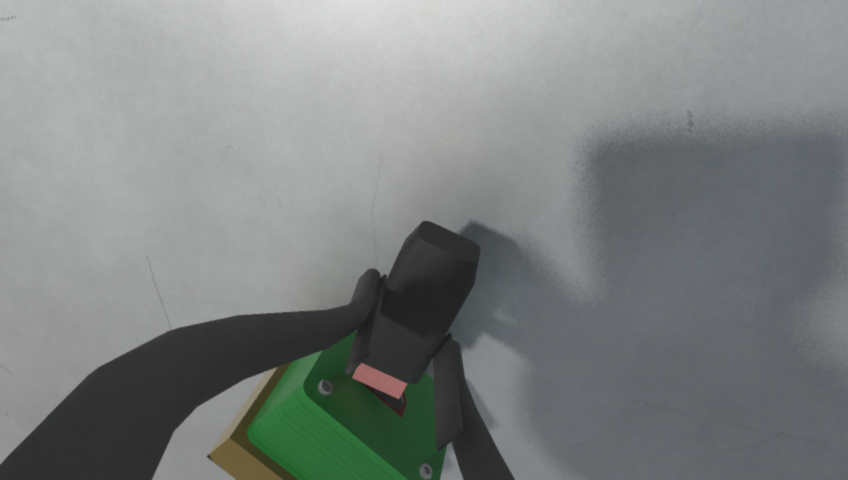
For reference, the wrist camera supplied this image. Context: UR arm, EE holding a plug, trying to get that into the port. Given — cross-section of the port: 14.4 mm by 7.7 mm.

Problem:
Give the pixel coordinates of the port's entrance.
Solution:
(385, 387)
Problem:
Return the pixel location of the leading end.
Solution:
(378, 379)
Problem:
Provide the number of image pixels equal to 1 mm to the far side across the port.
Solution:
2.3
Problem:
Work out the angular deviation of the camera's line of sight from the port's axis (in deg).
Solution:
50 degrees
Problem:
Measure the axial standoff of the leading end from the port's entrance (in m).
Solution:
0.0025 m
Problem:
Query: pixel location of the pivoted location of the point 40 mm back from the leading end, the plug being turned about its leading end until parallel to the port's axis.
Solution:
(482, 302)
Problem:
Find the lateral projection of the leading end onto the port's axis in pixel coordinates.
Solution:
(390, 383)
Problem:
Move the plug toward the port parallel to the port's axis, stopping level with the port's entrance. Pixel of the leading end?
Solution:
(373, 384)
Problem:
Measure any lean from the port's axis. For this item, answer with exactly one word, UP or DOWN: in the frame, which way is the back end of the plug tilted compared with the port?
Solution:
UP
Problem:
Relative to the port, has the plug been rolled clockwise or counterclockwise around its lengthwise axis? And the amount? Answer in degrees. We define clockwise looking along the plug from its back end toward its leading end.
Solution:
counterclockwise, 1 degree
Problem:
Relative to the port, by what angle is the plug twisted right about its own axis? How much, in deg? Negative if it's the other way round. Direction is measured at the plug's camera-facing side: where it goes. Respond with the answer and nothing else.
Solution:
1
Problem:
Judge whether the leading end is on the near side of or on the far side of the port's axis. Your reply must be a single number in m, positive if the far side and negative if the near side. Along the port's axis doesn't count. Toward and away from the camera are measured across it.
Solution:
-0.0034
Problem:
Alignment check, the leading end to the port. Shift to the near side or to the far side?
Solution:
far side
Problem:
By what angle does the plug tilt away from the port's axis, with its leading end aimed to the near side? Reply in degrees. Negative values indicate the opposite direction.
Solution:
-8
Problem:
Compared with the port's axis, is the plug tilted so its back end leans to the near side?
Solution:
yes
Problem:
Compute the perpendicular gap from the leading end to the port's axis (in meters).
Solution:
0.0043 m
